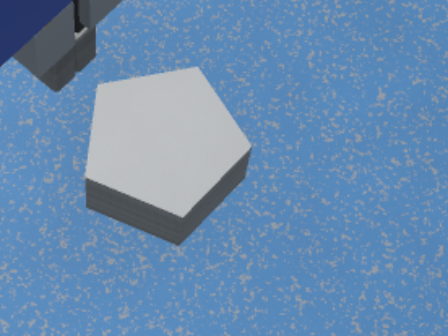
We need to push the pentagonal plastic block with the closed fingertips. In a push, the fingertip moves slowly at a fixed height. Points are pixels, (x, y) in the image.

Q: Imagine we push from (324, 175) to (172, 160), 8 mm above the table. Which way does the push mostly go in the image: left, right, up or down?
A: left

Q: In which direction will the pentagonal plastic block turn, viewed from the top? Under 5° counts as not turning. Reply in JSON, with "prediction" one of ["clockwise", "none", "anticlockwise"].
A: {"prediction": "none"}
